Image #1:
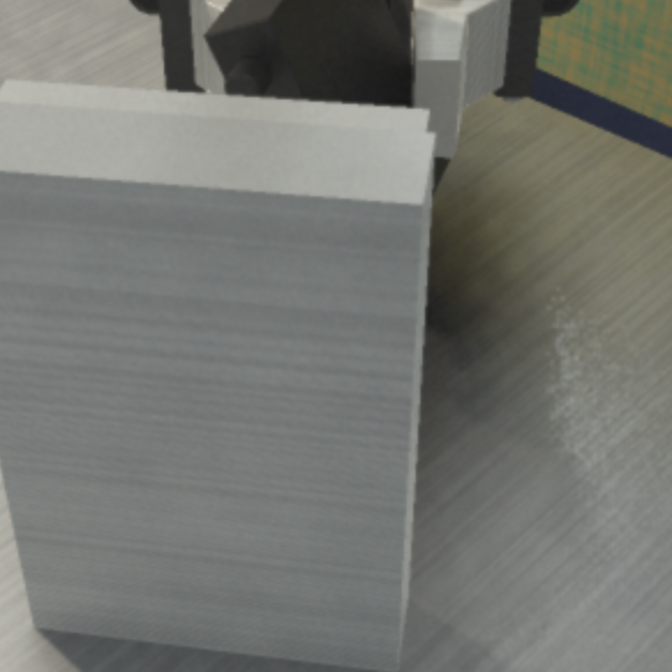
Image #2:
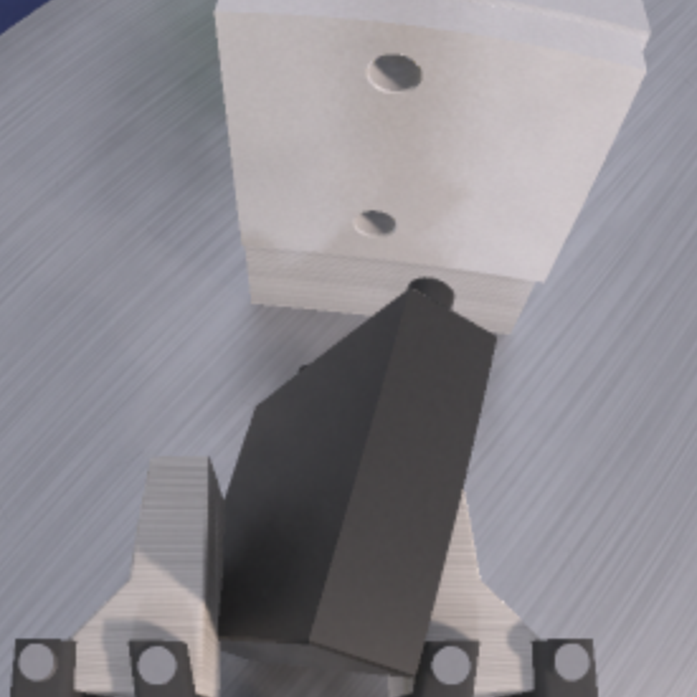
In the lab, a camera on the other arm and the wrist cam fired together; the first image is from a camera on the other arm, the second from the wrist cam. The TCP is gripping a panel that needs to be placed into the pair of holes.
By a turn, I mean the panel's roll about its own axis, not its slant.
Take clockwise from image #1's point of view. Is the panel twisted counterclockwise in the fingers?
Yes
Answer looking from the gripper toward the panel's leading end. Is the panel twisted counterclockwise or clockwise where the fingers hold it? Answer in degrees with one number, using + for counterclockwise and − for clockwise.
-24
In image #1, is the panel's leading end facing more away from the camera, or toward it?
Toward
